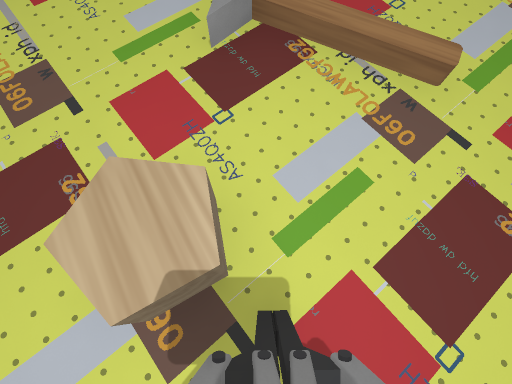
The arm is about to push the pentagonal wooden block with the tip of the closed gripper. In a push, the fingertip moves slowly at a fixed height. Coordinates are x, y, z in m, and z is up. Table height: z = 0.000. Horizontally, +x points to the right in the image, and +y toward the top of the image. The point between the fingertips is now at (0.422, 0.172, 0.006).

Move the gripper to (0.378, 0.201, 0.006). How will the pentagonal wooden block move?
It slides along with almost no turn.

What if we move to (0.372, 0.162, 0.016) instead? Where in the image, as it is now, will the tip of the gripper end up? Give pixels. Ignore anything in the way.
(158, 348)
